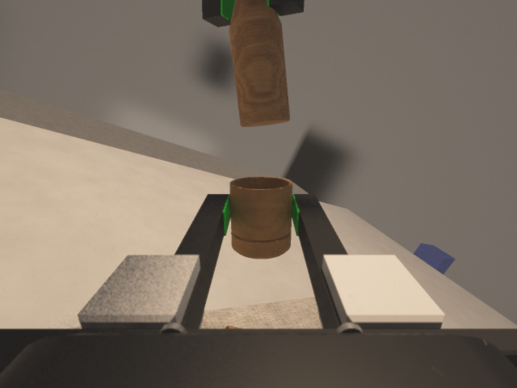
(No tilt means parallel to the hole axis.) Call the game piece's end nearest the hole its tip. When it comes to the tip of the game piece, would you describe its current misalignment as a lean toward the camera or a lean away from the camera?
Toward
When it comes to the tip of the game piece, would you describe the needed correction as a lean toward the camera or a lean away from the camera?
Away
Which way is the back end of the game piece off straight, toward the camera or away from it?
Away from the camera, by 4°.
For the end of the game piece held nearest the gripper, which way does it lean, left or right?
left
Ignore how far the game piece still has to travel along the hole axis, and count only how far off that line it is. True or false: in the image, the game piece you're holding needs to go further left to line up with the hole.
True
